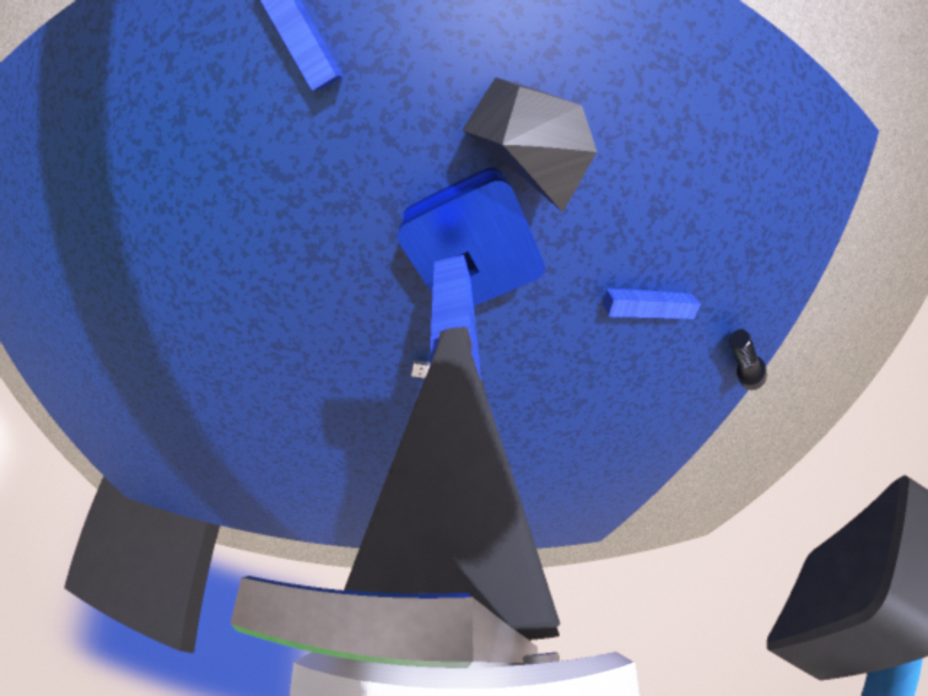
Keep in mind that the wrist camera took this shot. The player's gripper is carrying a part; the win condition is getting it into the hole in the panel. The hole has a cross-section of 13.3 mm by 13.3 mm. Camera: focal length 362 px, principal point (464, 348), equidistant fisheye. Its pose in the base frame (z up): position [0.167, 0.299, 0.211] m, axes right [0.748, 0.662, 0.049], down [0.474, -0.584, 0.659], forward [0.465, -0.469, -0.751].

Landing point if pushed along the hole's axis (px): (451, 251)
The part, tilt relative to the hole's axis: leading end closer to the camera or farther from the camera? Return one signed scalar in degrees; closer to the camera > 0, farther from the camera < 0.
0
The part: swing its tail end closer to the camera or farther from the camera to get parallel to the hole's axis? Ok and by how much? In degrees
0 degrees
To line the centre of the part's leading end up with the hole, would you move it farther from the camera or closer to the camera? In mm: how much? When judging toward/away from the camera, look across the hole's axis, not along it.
9 mm farther
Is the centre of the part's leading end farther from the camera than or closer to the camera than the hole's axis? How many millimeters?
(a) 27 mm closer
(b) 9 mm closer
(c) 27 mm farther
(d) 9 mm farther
b
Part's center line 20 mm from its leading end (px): (453, 295)
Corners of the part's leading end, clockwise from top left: (435, 261), (462, 255), (469, 278), (442, 284)
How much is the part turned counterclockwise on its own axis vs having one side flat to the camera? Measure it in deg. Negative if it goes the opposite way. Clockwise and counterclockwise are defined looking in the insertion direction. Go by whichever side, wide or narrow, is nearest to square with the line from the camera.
12
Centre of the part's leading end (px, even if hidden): (452, 270)
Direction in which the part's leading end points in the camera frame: [-0.04, -0.66, 0.75]
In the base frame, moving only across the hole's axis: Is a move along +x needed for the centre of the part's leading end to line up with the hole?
Yes
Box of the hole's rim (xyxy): [443, 251, 479, 282]
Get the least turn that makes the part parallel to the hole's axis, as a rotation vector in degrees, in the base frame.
[-1, 0, 0]
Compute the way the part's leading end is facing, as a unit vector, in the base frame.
[0.00, 0.01, -1.00]
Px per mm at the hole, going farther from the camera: 1.8
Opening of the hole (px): (461, 267)
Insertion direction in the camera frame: [-0.05, -0.66, 0.75]
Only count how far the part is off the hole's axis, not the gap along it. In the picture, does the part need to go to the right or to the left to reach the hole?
It needs to go to the right.
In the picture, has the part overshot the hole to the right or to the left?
It has overshot to the left.
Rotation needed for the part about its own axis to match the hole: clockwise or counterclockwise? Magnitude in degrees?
13 degrees counterclockwise
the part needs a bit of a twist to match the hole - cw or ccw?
ccw
